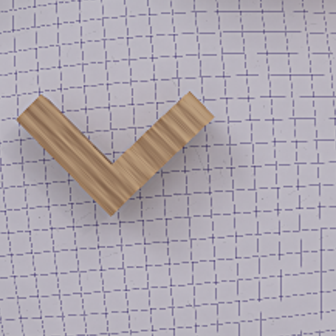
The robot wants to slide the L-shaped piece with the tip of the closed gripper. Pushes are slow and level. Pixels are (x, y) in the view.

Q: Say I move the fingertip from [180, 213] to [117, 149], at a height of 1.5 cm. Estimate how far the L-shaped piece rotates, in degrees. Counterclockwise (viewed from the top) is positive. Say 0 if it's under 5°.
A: 0
